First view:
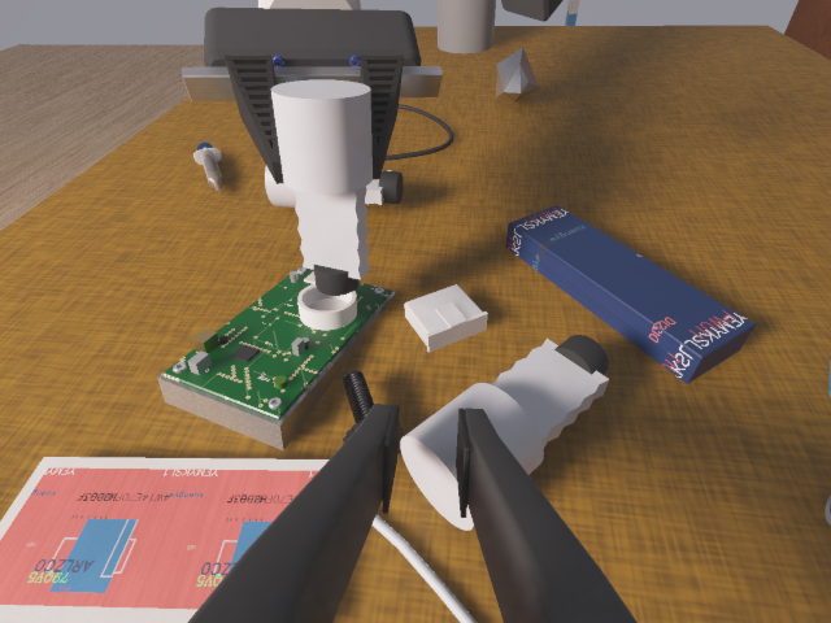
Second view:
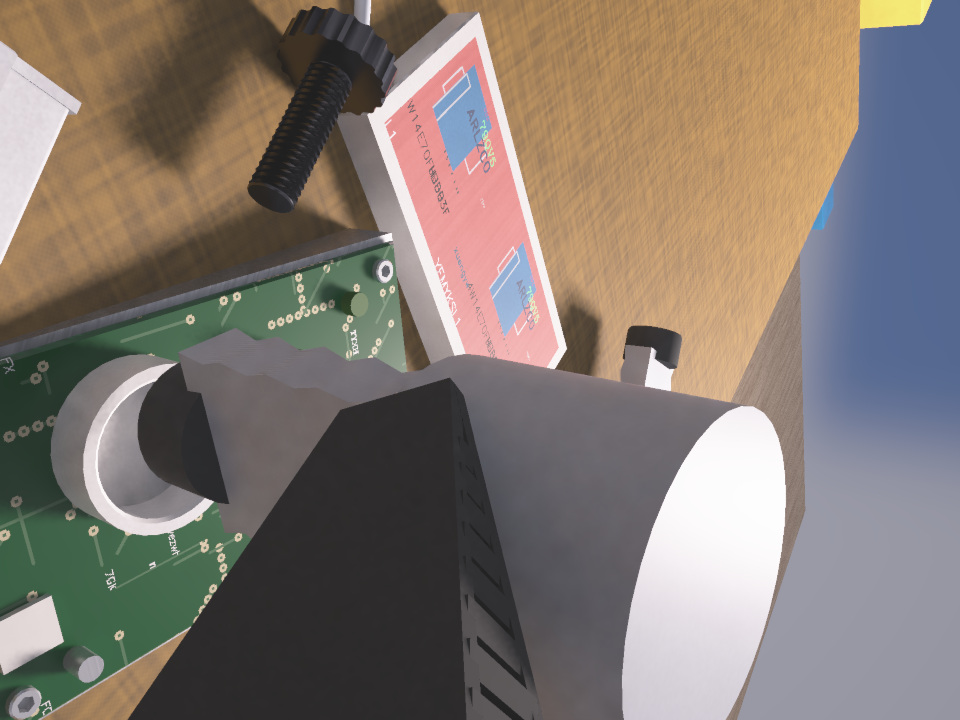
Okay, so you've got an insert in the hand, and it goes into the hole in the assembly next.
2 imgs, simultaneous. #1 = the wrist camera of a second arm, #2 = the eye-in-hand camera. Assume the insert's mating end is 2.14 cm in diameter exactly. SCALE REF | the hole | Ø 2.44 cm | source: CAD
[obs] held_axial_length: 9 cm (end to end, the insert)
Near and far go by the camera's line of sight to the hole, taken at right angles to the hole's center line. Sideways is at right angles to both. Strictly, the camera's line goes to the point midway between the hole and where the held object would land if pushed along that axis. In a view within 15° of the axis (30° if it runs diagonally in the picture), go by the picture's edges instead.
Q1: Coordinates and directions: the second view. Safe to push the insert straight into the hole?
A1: No. Move the insert 6 mm down in the image and 4 mm away from the camera. Then guide it straight in.
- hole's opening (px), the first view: (327, 296)
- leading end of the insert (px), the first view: (337, 284)
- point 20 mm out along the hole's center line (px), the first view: (323, 262)
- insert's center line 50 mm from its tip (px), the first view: (329, 187)
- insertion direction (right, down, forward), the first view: [-0.02, 0.82, 0.58]
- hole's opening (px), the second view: (167, 449)
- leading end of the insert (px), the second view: (194, 420)
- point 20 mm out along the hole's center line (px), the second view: (240, 476)
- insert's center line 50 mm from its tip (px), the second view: (425, 495)
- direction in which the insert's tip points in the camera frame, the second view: [-0.78, -0.15, 0.60]
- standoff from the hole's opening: 9 mm
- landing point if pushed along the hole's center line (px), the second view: (161, 409)
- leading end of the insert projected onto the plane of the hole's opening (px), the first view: (338, 300)
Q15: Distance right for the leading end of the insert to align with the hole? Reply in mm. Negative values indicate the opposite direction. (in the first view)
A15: -6
